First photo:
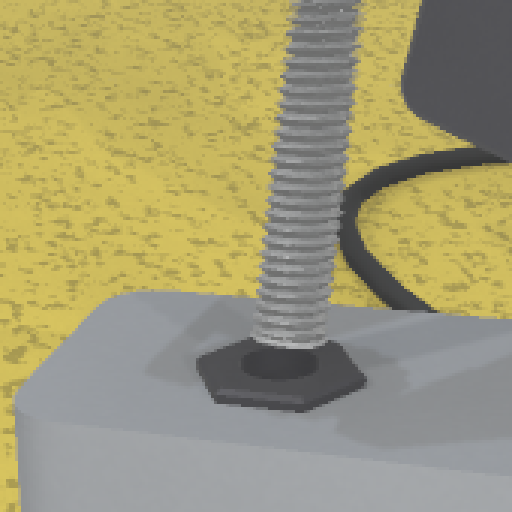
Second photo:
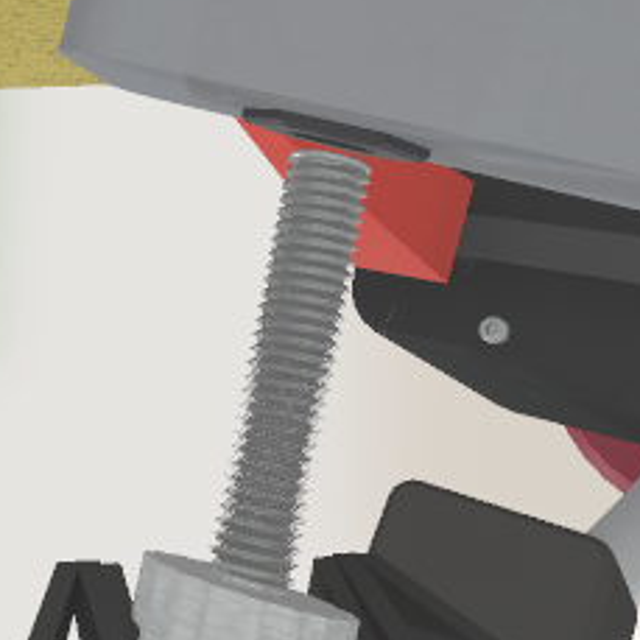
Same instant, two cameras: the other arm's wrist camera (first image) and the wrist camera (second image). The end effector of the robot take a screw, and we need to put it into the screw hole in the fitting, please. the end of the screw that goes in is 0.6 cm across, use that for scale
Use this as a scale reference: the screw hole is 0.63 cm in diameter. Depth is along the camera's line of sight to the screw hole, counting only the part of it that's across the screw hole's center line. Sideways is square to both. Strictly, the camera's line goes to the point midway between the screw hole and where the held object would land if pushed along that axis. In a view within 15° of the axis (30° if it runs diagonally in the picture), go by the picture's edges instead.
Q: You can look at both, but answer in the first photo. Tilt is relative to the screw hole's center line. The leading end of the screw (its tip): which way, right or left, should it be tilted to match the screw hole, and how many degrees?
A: Right, 6°

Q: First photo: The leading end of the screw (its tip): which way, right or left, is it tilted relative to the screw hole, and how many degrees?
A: Left, 6°

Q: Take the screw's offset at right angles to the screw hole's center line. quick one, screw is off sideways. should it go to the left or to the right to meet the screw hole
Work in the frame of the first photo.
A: to the left

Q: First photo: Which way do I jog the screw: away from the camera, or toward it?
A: toward

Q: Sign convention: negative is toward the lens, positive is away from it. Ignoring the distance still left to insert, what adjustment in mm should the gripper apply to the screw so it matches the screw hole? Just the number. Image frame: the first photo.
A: -1.4

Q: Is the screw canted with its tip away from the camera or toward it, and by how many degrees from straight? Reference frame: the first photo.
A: Tip toward the camera, 9°

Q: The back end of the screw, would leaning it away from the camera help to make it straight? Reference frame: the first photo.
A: No
